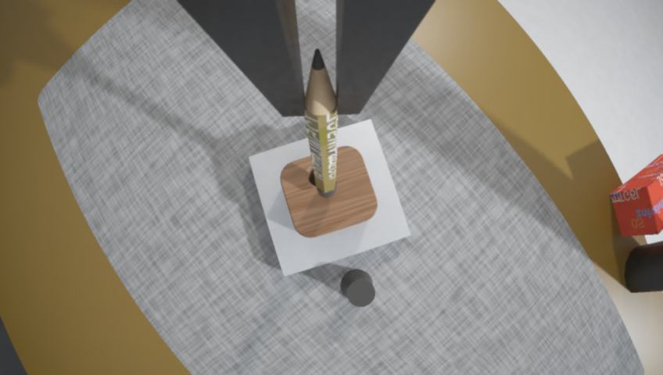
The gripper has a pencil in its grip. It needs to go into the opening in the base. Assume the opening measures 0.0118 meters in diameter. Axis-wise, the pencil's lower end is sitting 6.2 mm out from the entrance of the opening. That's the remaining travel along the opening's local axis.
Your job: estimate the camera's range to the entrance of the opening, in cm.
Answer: 17.6 cm
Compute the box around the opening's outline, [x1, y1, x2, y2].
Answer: [307, 165, 329, 186]
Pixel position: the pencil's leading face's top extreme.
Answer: (326, 181)
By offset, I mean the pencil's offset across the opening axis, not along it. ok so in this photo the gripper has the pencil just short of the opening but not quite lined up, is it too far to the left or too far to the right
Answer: too far to the right
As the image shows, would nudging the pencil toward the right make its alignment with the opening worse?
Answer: Yes
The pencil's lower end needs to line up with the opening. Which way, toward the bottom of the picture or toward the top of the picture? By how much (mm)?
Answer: 8.0 mm up
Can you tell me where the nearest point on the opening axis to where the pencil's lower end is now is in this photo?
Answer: (318, 173)
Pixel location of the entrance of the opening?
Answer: (318, 175)
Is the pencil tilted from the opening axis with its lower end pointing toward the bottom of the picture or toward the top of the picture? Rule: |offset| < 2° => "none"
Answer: Down
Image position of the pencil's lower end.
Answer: (326, 188)
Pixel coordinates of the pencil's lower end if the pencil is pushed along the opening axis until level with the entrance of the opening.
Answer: (326, 190)
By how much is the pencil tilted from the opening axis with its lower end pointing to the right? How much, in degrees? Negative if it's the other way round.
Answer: 0.8
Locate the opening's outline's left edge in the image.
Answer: (307, 175)
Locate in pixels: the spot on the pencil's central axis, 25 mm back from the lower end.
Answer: (325, 173)
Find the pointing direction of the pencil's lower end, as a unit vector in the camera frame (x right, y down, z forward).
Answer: [0.00, 0.27, 0.96]
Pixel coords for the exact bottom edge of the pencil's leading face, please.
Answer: (326, 196)
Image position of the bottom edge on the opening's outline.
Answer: (318, 186)
